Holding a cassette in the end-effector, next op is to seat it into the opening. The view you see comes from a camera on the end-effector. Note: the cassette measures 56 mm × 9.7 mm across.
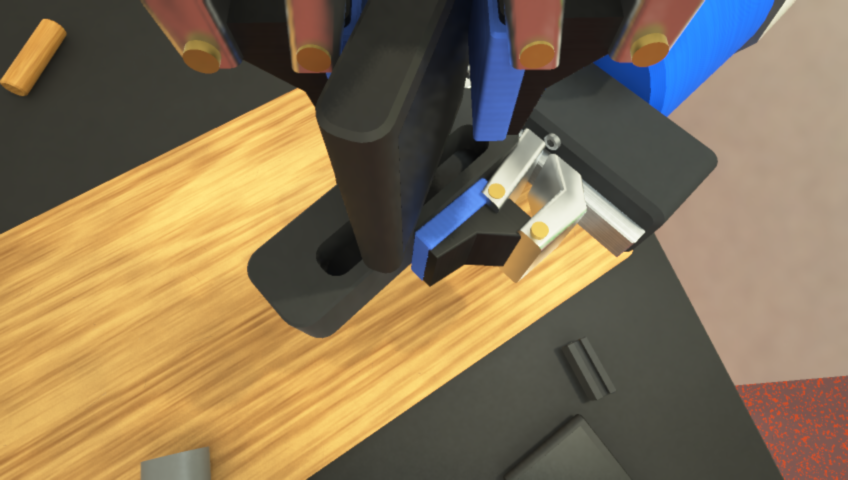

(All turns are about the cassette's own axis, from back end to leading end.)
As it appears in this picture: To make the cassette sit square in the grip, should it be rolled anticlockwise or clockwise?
anticlockwise

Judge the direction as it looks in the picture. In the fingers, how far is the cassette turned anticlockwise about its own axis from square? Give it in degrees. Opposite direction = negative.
-19

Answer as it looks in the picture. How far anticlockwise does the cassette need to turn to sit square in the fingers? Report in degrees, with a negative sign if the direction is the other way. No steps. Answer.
19
